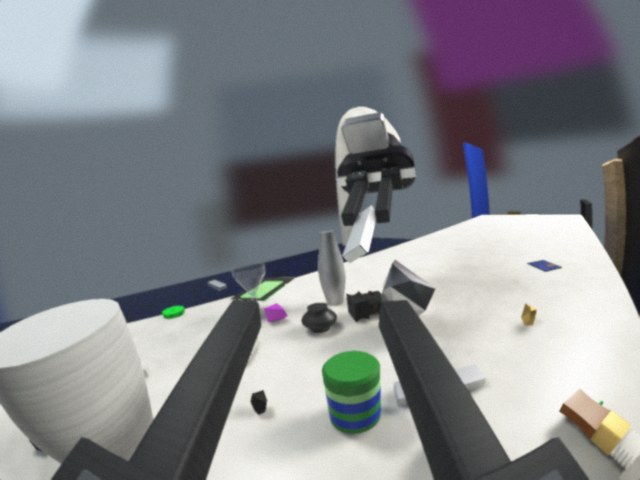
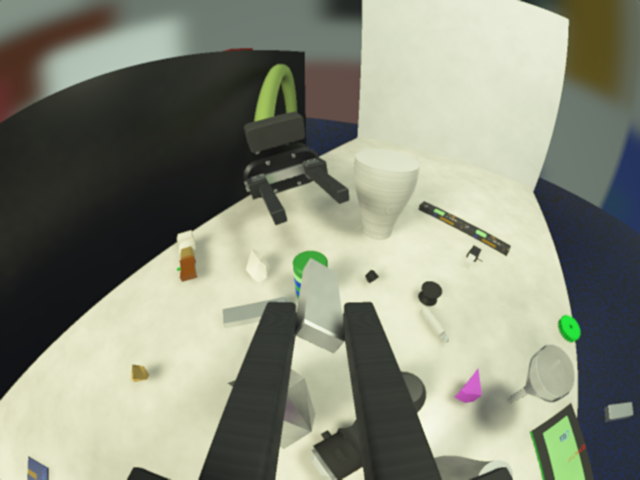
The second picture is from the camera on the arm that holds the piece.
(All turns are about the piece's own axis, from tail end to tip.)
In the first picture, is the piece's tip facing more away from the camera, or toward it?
toward
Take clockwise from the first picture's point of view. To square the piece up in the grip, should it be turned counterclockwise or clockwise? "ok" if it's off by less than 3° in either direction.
clockwise
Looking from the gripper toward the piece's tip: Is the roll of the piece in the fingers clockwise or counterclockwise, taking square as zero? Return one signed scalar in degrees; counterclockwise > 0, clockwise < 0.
-31.6
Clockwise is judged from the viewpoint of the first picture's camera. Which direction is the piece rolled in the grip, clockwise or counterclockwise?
counterclockwise
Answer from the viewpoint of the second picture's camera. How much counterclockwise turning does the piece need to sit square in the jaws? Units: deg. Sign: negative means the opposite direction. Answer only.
31.6
